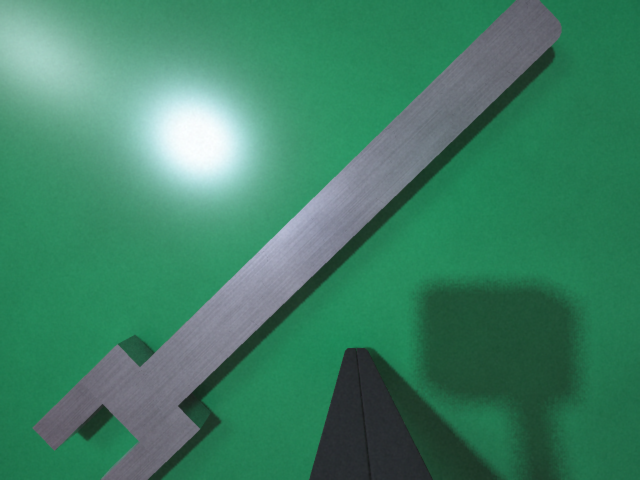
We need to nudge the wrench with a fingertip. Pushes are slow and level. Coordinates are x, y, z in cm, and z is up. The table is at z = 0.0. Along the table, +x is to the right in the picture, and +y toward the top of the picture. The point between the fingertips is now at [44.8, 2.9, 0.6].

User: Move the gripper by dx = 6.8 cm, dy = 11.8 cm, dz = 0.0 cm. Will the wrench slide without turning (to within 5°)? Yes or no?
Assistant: Yes

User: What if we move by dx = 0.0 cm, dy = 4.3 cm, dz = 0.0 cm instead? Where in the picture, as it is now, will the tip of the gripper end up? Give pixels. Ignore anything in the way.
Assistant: [356, 236]

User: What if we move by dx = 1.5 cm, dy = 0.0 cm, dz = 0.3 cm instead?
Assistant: [398, 355]

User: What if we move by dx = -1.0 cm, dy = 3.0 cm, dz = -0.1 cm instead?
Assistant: [329, 270]
